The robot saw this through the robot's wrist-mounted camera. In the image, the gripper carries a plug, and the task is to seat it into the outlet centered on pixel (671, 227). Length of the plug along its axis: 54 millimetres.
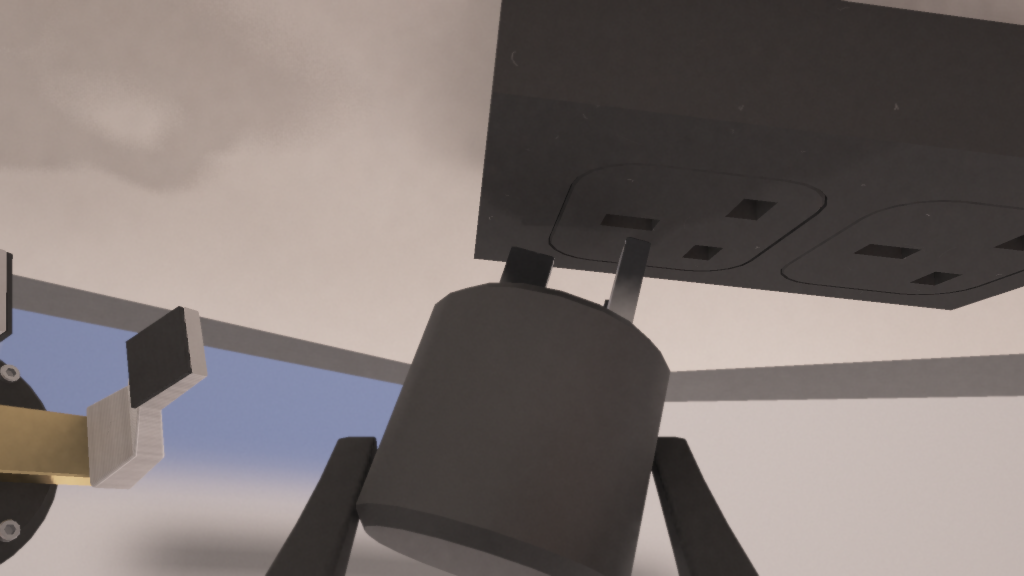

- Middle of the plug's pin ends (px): (572, 266)
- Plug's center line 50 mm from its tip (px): (491, 544)
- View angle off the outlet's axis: 68.6°
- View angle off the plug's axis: 58.7°
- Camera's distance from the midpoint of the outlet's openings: 12.3 cm
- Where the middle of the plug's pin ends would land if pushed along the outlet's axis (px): (574, 232)
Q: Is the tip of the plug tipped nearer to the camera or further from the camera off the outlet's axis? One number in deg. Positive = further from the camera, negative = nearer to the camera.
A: 14.7
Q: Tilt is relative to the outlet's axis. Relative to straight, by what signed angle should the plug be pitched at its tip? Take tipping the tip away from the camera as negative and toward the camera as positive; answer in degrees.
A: +14.7°
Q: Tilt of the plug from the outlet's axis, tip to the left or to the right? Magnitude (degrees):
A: Right, 9.7°
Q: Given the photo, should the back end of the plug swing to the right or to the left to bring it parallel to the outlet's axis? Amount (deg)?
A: Right, 9.7°
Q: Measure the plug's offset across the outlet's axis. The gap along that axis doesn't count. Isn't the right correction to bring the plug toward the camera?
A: Yes
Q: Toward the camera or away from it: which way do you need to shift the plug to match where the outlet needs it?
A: Toward
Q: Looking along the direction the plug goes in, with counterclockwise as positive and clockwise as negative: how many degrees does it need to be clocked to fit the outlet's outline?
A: -5.1°
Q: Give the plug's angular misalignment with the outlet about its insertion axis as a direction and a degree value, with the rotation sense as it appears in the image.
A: anticlockwise 5.1 deg
